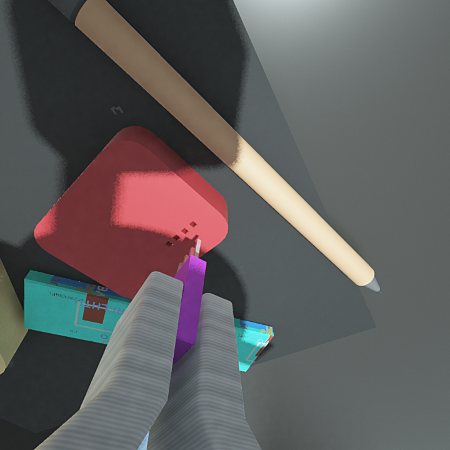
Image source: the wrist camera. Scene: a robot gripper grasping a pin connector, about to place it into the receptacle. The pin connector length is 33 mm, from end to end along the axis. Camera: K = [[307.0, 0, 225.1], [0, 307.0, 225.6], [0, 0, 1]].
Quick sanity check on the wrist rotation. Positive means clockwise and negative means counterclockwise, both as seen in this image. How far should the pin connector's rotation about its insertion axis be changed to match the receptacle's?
15°
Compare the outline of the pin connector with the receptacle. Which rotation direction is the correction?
Clockwise
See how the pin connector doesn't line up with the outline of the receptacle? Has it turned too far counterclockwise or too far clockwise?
counterclockwise
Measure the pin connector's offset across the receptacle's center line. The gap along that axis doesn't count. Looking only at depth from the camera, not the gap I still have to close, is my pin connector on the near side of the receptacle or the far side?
It's on the far side.
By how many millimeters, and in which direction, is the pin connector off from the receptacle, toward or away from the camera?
3.2 mm away from the camera
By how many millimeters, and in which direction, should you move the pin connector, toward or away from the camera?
3.2 mm toward the camera
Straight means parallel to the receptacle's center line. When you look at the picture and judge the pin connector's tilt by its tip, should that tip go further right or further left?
The tip should go further left.
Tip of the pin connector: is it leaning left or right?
Right.
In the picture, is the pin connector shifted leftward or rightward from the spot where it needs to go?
It's shifted rightward.
